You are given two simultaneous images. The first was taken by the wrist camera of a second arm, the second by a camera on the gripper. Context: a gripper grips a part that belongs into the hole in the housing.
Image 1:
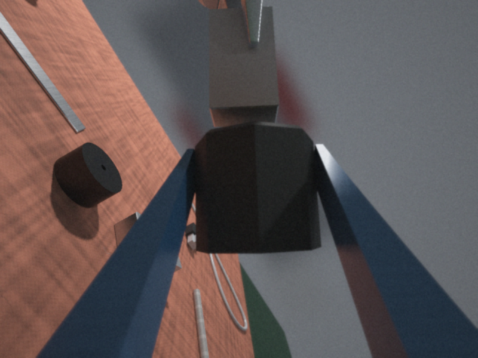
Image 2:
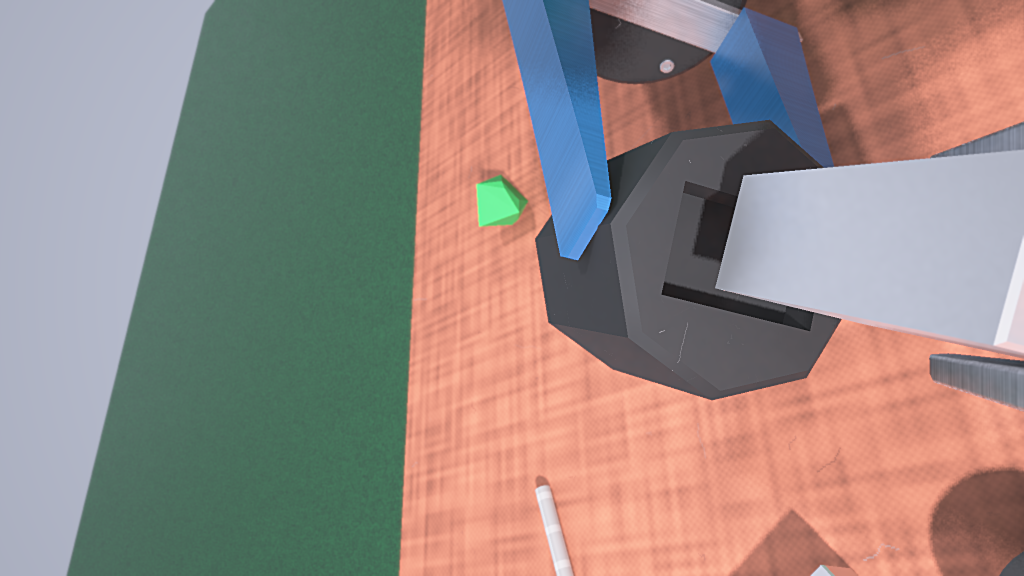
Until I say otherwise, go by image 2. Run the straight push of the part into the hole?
Not yet. Swing the part's rear end 5 degrees up in the image, pivoting on its tip. Move the part 3.7 mm closer to the camera. Then slide it straight in.
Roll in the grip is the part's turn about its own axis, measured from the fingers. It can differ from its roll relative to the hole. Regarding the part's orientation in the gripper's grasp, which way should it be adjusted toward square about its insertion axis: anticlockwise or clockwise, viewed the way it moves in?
Anticlockwise
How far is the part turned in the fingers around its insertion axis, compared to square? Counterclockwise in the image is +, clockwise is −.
-14°
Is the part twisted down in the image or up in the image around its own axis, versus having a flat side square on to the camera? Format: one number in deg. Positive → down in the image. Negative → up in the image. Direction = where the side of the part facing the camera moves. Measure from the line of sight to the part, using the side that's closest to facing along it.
-9
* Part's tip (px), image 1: x=244, y=117
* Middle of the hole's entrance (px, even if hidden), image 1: x=252, y=139
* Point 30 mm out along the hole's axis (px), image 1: x=250, y=80
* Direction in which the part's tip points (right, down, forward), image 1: [0.03, 0.97, -0.26]
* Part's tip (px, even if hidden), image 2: x=802, y=252
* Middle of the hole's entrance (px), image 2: x=749, y=258
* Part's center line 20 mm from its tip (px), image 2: x=887, y=259
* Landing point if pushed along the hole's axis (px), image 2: x=766, y=254
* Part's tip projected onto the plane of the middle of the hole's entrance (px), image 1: x=245, y=139
